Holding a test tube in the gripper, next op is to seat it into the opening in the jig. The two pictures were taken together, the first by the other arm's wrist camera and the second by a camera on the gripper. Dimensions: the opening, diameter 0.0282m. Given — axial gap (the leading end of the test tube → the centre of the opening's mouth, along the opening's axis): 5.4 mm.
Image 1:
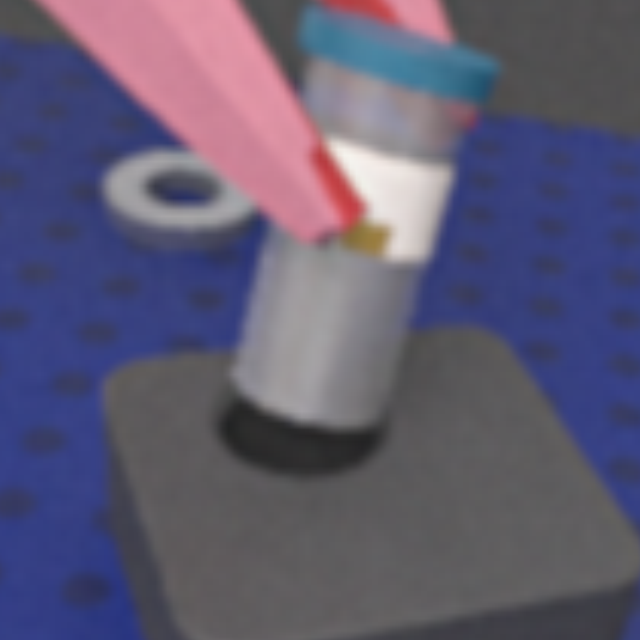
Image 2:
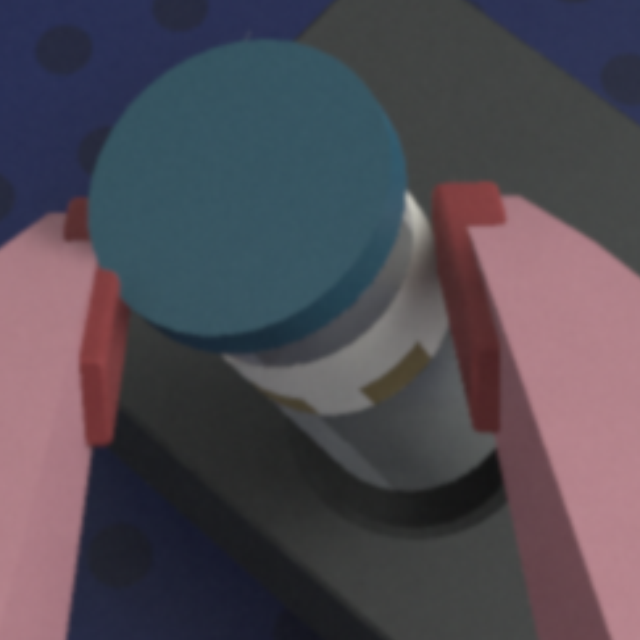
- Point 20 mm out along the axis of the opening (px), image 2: [419, 360]
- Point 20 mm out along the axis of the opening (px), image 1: [306, 324]
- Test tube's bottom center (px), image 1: [307, 398]
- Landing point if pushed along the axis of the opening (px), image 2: [413, 403]
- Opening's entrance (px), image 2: [411, 414]
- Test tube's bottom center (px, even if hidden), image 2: [416, 390]
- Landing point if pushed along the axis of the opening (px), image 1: [306, 423]
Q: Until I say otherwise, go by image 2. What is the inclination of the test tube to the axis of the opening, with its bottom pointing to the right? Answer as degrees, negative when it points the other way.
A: +19
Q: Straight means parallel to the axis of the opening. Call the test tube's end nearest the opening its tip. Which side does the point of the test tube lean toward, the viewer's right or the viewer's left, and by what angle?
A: The viewer's right, 19°
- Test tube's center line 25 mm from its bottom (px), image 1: [343, 262]
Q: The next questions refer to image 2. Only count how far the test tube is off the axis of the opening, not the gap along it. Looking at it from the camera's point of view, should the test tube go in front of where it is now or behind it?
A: front
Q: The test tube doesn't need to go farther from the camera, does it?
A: No, it doesn't.
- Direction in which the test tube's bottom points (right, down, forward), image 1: [-0.28, 0.87, 0.41]
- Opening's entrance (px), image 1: [300, 419]
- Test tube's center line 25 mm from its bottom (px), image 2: [353, 318]
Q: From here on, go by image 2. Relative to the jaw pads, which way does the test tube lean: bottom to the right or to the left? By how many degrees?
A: 19° right
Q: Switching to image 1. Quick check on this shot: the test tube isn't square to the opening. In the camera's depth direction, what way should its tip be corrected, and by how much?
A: Away from the camera, 16°
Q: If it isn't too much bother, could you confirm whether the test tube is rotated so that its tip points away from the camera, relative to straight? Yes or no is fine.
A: No
